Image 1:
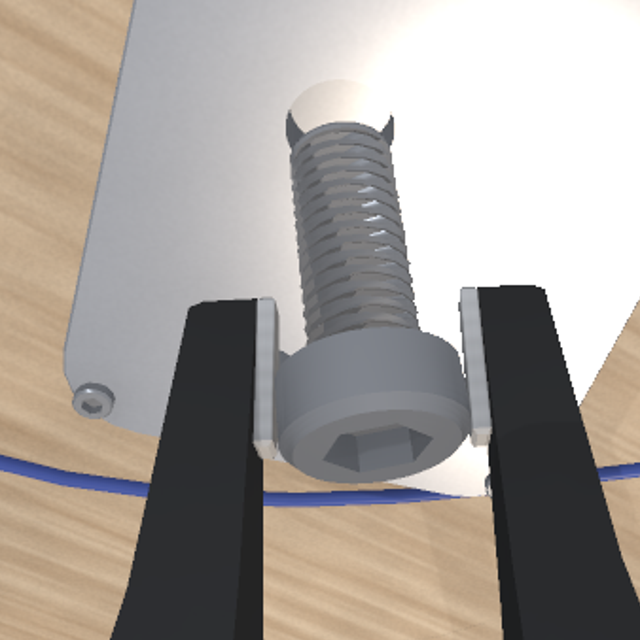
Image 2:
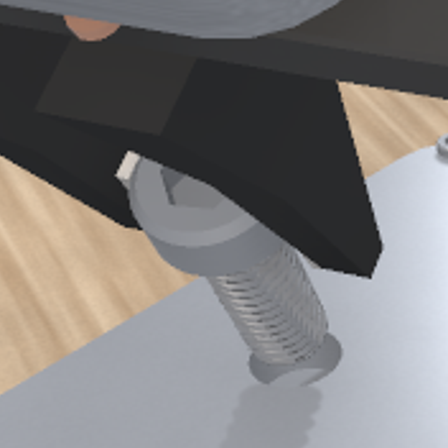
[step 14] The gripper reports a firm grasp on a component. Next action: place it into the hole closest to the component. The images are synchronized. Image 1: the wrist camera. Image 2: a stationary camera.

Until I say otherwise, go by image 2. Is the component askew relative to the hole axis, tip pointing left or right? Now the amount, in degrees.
9° right
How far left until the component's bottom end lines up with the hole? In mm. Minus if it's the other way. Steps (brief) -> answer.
Tip at x=287, y=331, hole at x=295, y=356
Gap along the axis ≈ 5.1 mm
Pushed straight in, it lands at x=294, y=359
Its miss has a component of 2.0 px left
Scale that way ≈ 7.19 px/mm
Offset = 2.0 / 7.19 = 0.3 mm
Answer: -0.3
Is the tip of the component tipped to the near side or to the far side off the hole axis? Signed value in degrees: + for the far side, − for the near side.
+20
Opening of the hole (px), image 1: x=340, y=129
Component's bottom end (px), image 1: x=340, y=153
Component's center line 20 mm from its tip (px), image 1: x=358, y=296
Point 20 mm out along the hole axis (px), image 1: x=338, y=217
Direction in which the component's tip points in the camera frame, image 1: [-0.14, -0.79, 0.60]
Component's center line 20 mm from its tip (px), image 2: x=245, y=253
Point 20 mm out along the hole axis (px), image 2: x=269, y=241
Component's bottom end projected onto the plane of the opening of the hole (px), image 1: x=340, y=132
